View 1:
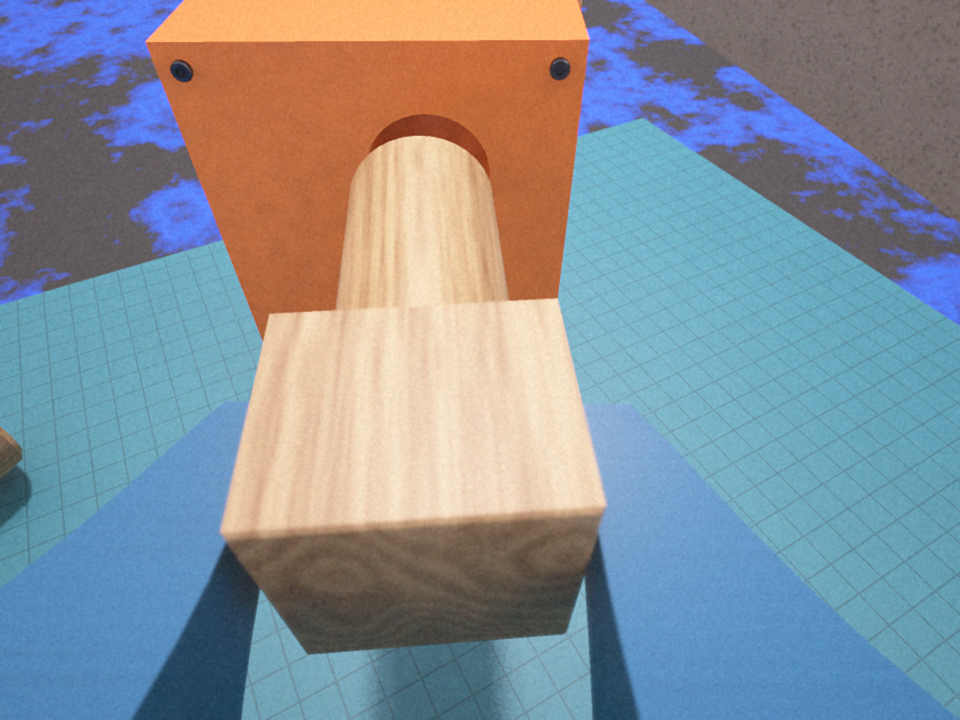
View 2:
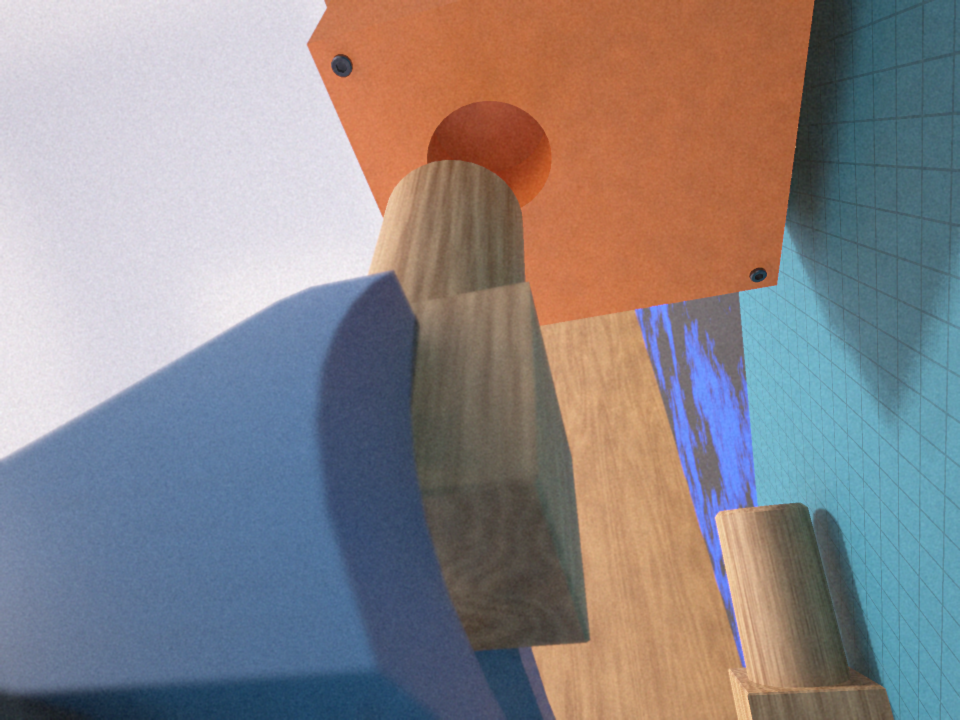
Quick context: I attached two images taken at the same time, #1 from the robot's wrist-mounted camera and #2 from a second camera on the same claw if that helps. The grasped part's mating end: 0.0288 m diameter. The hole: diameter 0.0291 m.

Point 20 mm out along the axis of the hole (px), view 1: x=423, y=223
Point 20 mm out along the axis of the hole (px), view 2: x=488, y=211
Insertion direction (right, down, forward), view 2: [0.02, -0.73, 0.68]
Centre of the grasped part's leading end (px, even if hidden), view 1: x=421, y=198
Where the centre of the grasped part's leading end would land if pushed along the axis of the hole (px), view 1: x=427, y=144
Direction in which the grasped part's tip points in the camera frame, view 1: [-0.07, -0.74, 0.66]
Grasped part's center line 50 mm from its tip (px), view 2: x=434, y=392
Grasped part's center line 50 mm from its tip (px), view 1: x=425, y=387
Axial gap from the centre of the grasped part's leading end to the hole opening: 22 mm
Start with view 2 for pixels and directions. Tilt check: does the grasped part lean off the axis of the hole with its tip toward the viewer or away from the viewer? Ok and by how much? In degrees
Away, 4°
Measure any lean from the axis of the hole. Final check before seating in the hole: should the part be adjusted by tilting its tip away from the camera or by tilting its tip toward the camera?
It should be adjusted by tilting its tip 4° toward the camera.
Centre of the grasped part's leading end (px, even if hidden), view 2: x=454, y=221
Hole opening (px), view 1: x=428, y=173
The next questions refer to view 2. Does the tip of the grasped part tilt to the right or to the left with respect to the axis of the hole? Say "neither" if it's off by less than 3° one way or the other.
neither
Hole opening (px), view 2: x=489, y=162
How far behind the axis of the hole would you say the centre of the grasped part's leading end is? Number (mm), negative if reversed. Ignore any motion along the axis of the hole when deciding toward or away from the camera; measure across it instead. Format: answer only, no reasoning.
+2
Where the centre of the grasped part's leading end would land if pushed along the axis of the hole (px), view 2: x=458, y=168
